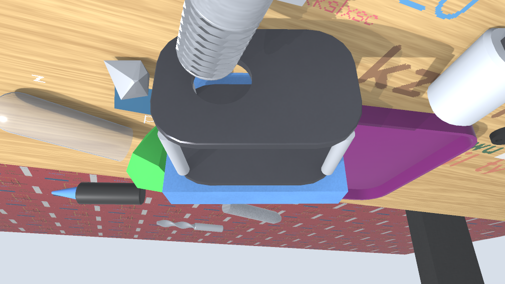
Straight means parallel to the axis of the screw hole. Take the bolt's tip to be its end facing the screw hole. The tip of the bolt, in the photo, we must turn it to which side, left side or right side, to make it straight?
right
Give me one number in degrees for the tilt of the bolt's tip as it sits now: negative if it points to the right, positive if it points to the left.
+15°
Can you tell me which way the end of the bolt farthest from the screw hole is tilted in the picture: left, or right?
Right
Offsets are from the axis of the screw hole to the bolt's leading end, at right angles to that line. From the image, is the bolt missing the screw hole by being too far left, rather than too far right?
Yes
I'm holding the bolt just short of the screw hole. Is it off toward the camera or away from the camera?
It's off away from the camera.
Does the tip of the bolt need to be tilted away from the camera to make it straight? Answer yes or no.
no
